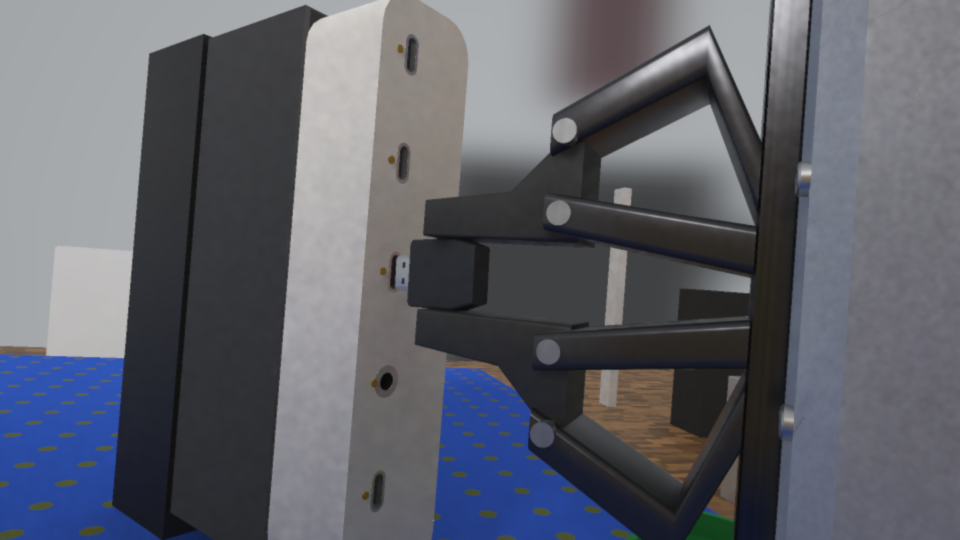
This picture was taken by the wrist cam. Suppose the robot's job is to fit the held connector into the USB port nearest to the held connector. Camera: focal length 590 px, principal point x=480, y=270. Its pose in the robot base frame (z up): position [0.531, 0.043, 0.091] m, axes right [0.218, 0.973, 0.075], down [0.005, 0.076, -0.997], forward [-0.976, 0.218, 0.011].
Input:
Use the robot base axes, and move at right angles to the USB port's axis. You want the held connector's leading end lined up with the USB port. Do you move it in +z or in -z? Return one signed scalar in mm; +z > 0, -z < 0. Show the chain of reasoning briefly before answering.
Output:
Move down in the image ≈ -0.1 mm, along [0.00, 0.00, -1.00]
Move away from the camera ≈ 6.0 mm, along [-0.65, 0.76, -0.01]
z: -0.1 × -1.0 + 6.0 × -0.01 = 0.0 mm
Answer: 0.0

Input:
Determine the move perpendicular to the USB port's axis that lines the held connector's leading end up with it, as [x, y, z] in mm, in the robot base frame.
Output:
[-3.9, 4.6, 0.1]

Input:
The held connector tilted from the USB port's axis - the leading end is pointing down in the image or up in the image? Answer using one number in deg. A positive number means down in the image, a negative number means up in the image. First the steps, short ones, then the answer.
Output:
Leading end at x=399, y=273
20 mm back along its center line: x=454, y=274
If it were straight, that would be at x=466, y=278
The difference has a component of 2.9 px up in the image
At about 4.71 px/mm, that's 2.9 / 4.71 = 0.6 mm
Its back end leans asin(0.6 / 20) = 2° that way, so its leading end points down in the image
Answer: 2

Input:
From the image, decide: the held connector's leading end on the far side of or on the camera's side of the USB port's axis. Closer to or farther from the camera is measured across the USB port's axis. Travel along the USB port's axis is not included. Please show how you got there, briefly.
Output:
Leading end at x=399, y=273, USB port at x=394, y=272
Gap along the axis ≈ 7.6 mm
Pushed straight in, it lands at x=377, y=271
Its miss has a component of 17.7 px towards the camera
Scale that way ≈ 2.95 px/mm
Offset = 17.7 / 2.95 = 6.0 mm
Answer: Camera's side

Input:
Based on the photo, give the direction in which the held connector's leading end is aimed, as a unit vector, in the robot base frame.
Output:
[-0.87, -0.50, -0.03]

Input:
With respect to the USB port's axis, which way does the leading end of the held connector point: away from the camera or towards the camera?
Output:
Away

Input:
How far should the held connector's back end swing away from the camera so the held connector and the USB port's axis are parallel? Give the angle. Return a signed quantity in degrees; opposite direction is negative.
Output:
10

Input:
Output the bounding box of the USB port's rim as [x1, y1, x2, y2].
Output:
[389, 254, 399, 289]

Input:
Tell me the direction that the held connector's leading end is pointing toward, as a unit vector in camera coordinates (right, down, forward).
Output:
[-0.68, -0.01, 0.73]
